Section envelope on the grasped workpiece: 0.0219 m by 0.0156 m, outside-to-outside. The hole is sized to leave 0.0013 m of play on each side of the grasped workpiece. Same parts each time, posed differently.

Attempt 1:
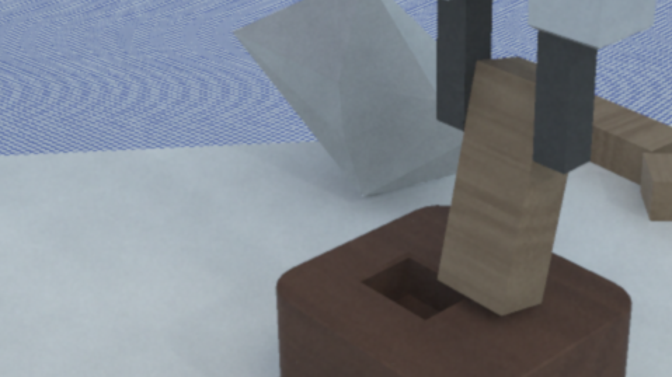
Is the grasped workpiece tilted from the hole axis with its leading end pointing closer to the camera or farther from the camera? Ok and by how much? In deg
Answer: closer, 8.3 deg

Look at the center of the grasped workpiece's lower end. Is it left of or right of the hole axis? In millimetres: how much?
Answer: right, 18.5 mm

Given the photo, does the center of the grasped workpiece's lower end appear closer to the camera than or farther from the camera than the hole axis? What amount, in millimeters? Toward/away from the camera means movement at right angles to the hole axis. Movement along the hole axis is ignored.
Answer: closer, 6.7 mm

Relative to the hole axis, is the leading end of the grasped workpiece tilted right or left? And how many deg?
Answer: left, 8.6 deg

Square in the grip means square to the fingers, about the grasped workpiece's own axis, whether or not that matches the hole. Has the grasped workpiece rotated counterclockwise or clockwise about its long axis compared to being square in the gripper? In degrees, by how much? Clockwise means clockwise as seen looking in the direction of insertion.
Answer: counterclockwise, 0.1 deg
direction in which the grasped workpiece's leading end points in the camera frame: [-0.14, 0.95, 0.28]

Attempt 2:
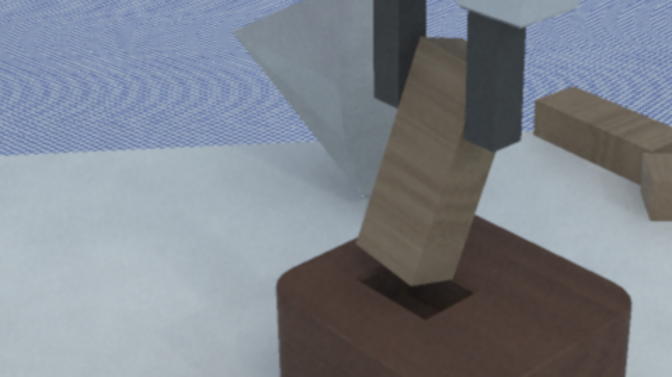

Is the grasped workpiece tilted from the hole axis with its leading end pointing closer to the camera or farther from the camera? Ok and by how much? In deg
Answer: closer, 6.5 deg

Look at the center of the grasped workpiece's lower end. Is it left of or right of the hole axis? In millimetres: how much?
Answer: left, 3.4 mm

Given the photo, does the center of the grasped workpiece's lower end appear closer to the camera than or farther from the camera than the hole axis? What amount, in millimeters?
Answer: farther, 1.6 mm

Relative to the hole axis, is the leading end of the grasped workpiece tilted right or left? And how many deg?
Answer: left, 16.5 deg

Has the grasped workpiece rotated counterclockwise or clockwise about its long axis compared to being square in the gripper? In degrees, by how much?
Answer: counterclockwise, 0.9 deg
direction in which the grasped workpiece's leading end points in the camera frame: [-0.26, 0.91, 0.31]

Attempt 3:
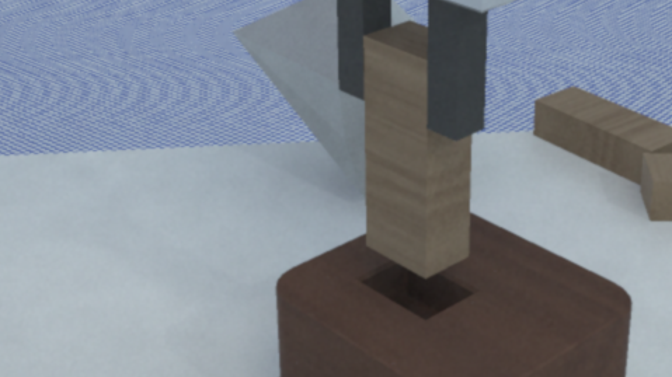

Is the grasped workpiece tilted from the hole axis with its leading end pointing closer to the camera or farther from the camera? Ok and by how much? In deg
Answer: 0.0 deg

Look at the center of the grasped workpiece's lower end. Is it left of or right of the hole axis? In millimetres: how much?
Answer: 0.0 mm

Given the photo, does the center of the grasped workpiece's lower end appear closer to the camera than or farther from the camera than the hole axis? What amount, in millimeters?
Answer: 0.0 mm

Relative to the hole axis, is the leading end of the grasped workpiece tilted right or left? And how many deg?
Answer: 0.0 deg

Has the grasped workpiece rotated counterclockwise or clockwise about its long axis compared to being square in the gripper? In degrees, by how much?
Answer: 0.0 deg
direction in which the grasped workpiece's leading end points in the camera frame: [0.03, 0.91, 0.40]

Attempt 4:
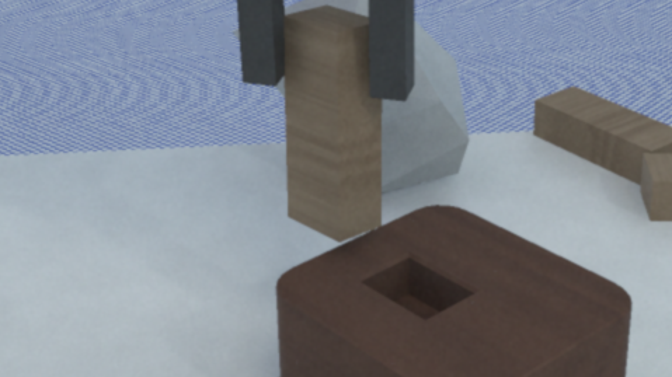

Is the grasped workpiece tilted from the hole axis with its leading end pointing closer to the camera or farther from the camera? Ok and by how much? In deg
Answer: closer, 4.5 deg

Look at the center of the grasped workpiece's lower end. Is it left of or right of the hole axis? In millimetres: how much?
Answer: left, 22.1 mm

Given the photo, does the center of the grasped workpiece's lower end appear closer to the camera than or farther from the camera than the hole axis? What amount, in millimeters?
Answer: farther, 23.4 mm

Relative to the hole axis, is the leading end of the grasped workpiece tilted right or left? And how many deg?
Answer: left, 0.4 deg

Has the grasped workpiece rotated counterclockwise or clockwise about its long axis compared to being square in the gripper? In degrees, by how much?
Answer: clockwise, 31.6 deg
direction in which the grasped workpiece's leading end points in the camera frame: [0.02, 0.94, 0.33]

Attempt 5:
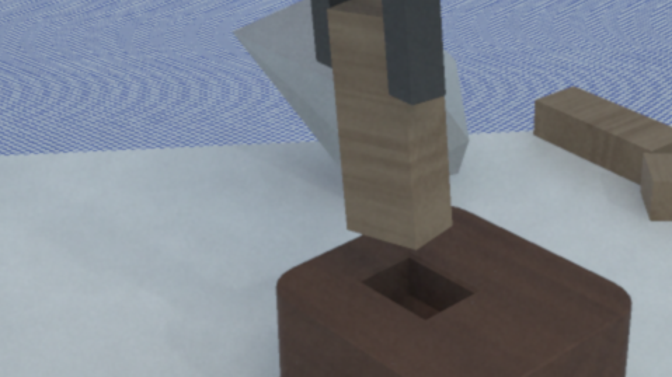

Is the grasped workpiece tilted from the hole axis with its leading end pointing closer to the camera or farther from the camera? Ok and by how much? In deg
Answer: closer, 3.9 deg

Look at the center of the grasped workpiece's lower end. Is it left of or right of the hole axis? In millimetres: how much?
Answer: left, 4.5 mm

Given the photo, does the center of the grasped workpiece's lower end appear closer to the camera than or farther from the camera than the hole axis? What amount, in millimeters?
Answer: closer, 2.6 mm

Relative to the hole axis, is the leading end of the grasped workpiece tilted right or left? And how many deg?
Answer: right, 3.8 deg

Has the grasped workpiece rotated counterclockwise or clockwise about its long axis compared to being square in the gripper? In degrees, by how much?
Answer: counterclockwise, 19.8 deg
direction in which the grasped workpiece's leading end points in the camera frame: [0.09, 0.94, 0.34]

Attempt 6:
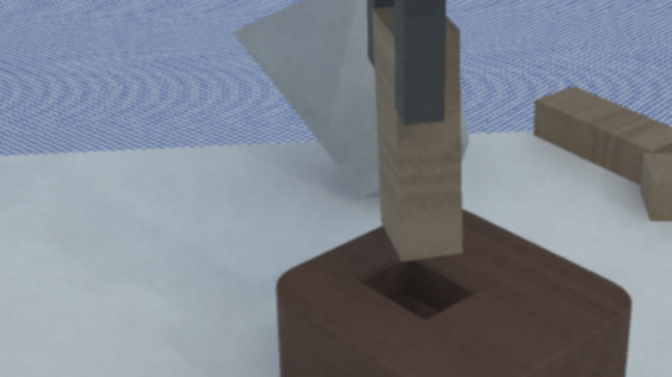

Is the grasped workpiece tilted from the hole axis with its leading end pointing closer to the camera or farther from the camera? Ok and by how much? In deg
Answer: closer, 1.5 deg

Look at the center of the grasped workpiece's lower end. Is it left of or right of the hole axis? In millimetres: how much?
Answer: right, 0.9 mm

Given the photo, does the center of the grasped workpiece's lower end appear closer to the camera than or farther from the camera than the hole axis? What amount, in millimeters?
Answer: closer, 2.1 mm

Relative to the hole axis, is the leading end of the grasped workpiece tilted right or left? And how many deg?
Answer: right, 1.7 deg

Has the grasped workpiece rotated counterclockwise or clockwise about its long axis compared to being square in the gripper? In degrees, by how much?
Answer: counterclockwise, 1.8 deg
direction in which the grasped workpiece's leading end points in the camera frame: [0.05, 0.92, 0.38]

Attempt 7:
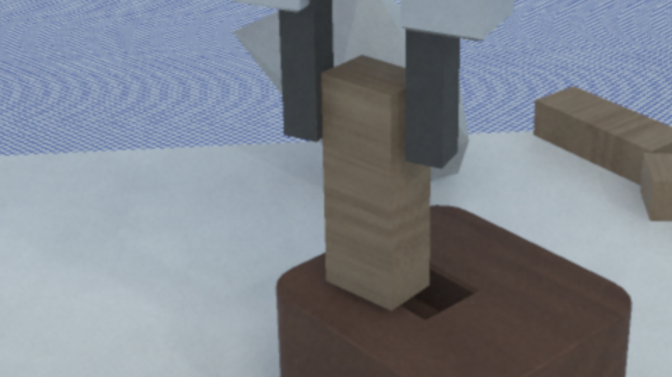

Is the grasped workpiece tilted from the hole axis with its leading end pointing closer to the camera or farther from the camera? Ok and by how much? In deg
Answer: closer, 0.3 deg

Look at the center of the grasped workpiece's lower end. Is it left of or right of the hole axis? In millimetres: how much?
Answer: left, 10.3 mm

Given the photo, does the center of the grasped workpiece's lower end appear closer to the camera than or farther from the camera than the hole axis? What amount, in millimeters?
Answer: closer, 2.7 mm

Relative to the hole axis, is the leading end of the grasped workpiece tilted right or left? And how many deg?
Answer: 0.0 deg

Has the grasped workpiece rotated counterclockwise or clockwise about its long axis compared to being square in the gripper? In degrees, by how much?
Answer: clockwise, 13.7 deg
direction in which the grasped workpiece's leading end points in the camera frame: [0.03, 0.92, 0.40]

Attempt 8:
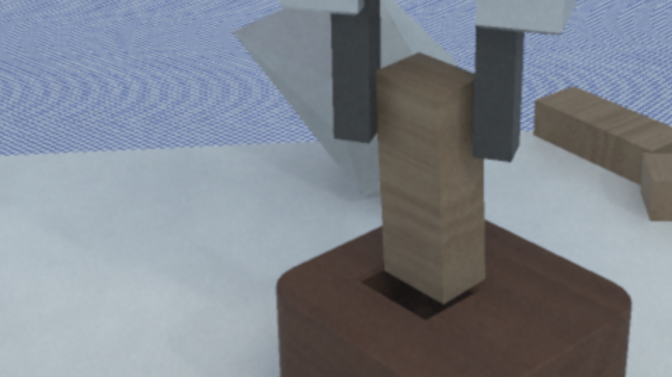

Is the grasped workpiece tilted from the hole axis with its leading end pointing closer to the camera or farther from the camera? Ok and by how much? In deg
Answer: farther, 2.3 deg

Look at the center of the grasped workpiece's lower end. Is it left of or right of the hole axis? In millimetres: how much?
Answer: right, 4.6 mm

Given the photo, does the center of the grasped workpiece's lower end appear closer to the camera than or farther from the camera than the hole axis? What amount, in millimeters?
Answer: farther, 4.1 mm

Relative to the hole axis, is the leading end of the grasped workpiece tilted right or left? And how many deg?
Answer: right, 2.2 deg

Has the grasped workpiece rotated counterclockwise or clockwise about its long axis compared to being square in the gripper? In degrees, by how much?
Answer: clockwise, 29.6 deg
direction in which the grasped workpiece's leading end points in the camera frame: [0.07, 0.90, 0.44]
